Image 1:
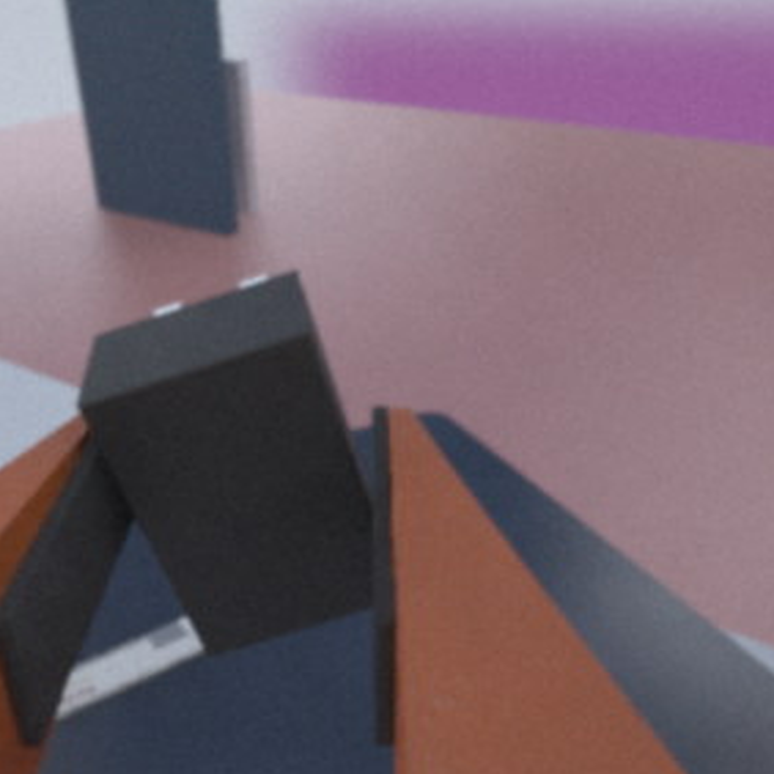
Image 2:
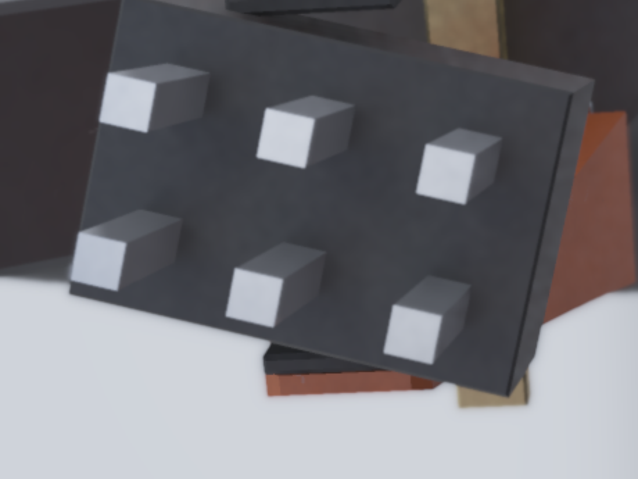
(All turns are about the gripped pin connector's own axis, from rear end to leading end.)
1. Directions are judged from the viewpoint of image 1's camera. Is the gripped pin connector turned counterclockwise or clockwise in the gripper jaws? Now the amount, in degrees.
15° counterclockwise
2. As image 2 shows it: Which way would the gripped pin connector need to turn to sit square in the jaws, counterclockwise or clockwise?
Counterclockwise
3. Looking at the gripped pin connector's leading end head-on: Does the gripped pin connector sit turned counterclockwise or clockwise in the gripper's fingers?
Clockwise
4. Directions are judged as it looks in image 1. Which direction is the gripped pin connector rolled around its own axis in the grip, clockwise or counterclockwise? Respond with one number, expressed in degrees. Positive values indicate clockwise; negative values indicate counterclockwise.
-15
